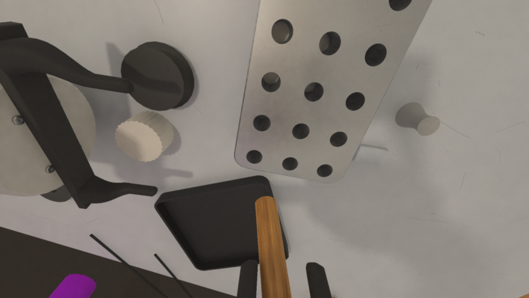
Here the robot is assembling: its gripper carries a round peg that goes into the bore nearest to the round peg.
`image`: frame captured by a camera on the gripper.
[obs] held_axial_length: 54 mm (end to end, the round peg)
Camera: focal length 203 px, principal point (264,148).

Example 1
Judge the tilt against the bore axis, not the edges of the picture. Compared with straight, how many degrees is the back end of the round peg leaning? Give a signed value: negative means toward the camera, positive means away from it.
+12°
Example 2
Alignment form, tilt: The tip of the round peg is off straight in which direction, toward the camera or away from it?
The tip is off straight by 12° toward the camera.
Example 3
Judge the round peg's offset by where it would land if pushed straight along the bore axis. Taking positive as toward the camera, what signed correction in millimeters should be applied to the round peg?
+1.2 mm
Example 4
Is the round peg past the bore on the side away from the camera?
Yes
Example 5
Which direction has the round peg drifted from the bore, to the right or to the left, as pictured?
It has drifted to the right.
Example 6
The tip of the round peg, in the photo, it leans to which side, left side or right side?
left
